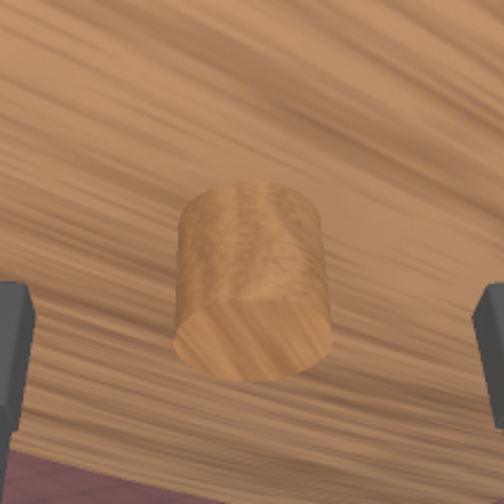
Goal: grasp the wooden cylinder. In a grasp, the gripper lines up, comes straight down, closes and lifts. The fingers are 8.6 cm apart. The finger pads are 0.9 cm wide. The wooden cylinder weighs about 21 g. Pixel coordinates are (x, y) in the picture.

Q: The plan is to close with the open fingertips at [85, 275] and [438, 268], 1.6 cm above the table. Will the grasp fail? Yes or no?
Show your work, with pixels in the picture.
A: Way in: clear.
The fingers overlap it by 1.8 cm from their tips.
Width at the pads: 3.6 cm
Once gripped, the pads press on it head-on.
Weight: about 21 g
Center of mass: [251, 283], 0.2 cm horizontally from the middle of where it's gripped
The pads can hold that.
Answer: No
